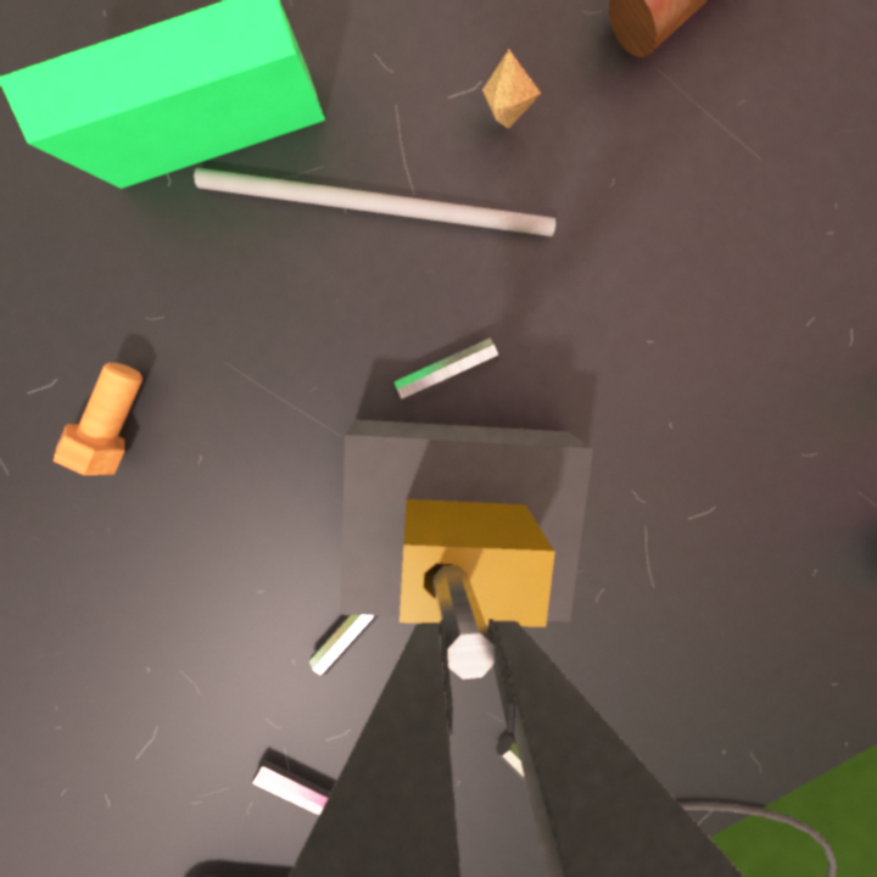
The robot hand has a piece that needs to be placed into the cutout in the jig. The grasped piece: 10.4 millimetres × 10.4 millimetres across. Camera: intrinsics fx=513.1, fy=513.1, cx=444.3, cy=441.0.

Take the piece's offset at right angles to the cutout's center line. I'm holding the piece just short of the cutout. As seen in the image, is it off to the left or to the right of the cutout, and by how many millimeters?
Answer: To the right, 2.6 mm
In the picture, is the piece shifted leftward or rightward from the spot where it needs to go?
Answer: It's shifted rightward.
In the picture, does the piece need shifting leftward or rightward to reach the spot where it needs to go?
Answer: It needs shifting leftward.
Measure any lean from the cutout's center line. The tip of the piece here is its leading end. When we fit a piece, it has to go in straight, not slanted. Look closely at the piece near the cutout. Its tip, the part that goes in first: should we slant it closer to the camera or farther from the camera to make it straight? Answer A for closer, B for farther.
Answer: A
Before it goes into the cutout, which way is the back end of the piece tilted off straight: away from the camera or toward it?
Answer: The back end is tilted 5° toward the camera.
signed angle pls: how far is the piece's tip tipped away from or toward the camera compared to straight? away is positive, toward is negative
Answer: +5°
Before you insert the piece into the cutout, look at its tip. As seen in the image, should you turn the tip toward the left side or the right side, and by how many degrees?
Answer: The right side, 3 degrees
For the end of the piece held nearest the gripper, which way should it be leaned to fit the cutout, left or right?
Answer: left
